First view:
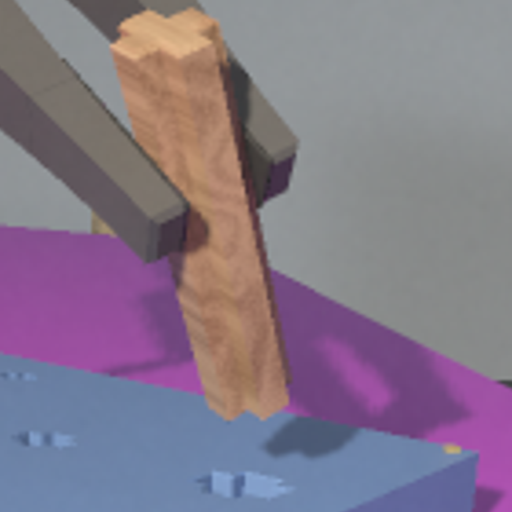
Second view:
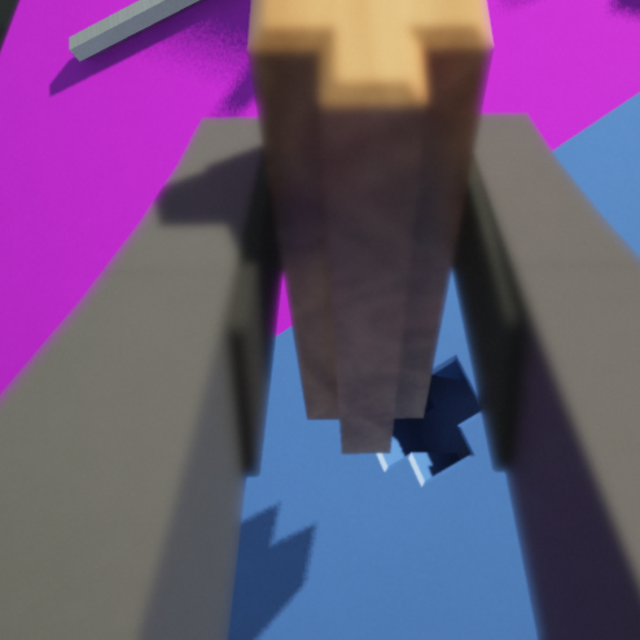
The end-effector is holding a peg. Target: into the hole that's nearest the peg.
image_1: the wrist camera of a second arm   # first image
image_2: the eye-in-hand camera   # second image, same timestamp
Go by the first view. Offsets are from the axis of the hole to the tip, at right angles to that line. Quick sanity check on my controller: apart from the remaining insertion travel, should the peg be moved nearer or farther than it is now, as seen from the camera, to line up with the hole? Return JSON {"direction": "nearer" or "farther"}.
{"direction": "farther"}
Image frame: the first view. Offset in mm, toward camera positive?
1 mm
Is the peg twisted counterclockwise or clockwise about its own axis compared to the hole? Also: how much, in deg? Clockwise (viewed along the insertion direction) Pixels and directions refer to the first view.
Clockwise, 22 degrees
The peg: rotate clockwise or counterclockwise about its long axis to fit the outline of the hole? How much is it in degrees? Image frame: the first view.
Counterclockwise, 22 degrees
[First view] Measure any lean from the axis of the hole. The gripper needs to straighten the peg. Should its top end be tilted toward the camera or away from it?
away
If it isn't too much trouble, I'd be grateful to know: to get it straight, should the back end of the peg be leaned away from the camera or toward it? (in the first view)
Away
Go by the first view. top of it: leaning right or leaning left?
left
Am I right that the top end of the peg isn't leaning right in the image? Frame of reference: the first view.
Yes
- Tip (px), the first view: (251, 398)
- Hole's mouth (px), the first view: (239, 484)
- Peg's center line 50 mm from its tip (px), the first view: (202, 189)
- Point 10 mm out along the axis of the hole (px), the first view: (242, 439)
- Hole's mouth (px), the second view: (420, 413)
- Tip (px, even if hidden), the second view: (364, 398)
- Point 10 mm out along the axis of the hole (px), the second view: (395, 410)
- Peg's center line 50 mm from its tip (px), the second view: (366, 224)
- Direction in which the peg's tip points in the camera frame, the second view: [0.00, 0.57, 0.82]
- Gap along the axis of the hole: 19 mm
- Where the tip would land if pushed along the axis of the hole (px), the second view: (416, 404)
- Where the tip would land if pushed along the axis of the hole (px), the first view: (245, 485)
